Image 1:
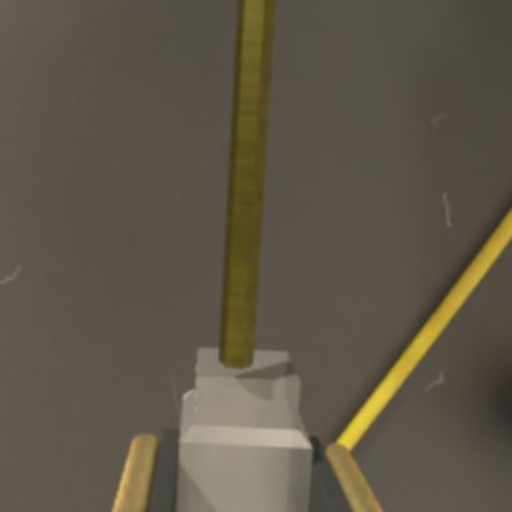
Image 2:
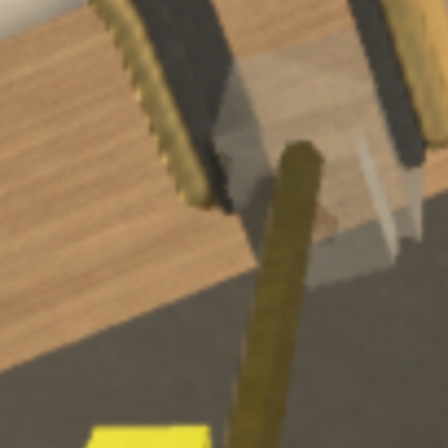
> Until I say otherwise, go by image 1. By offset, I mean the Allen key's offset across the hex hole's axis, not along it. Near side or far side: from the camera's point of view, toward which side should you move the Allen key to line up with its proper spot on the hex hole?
Far side
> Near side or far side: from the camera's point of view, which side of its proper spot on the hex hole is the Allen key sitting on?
Near side
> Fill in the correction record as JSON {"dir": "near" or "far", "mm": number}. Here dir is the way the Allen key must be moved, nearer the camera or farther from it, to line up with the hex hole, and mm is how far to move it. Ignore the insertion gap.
{"dir": "far", "mm": 6.7}
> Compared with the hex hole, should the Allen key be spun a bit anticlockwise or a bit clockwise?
anticlockwise
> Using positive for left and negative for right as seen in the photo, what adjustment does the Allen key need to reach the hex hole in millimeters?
-1.0 mm
